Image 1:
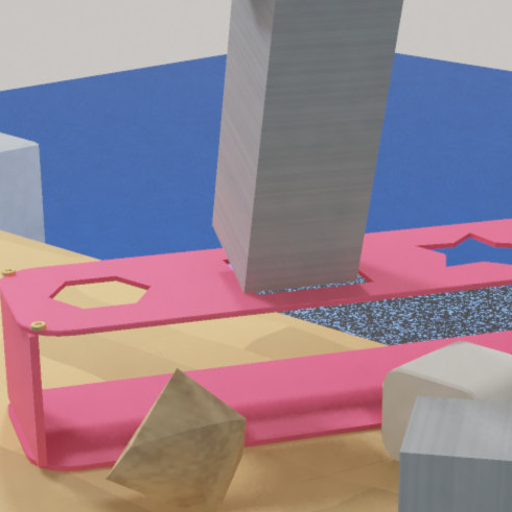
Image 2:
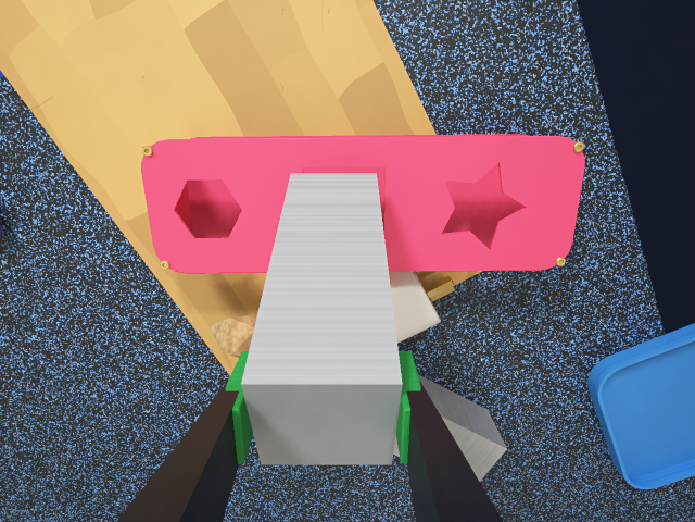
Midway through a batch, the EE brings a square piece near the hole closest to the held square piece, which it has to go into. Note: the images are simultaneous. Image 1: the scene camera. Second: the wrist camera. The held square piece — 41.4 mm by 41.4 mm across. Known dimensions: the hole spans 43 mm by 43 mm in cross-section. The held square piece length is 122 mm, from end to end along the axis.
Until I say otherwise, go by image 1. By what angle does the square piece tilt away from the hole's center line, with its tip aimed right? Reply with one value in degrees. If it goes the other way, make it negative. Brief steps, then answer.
Tip at (283,252)
50 mm back along its center line: (298,132)
If it were straight, that would be at (282,113)
The difference has a component of 15.5 px right
At about 2.94 px/mm, that's 15.5 / 2.94 = 5.3 mm
Its rear end leans asin(5.3 / 50) = 6° that way, so its tip points left
=> -6

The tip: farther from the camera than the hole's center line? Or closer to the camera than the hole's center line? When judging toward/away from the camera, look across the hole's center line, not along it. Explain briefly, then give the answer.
Tip at (283,252), hole at (296,270)
Gap along the axis ≈ 7.2 mm
Pushed straight in, it lands at (283,271)
Its miss has a component of 1.1 px closer to the camera
Scale that way ≈ 0.85 px/mm
Offset = 1.1 / 0.85 = 1.3 mm
=> closer

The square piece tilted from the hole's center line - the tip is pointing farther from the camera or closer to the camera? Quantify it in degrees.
farther, 19 degrees

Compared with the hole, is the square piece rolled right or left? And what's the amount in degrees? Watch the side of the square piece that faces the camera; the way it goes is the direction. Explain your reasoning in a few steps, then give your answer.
Across its tip, its midline runs from (227,258) to (337,247)
Matched to the hole, that would run from (227,258) to (337,246)
So it's rolled about 0°
=> 0 degrees

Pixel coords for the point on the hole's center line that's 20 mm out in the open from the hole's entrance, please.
(296,216)

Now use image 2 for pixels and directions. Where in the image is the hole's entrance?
(344,208)

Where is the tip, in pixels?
(334,210)

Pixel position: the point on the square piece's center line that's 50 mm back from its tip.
(331,271)

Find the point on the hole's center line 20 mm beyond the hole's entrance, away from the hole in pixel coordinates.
(343,216)

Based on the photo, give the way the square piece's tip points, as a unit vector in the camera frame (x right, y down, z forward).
[0.00, -0.62, 0.78]

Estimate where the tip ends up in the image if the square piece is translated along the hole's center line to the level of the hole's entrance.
(334,208)
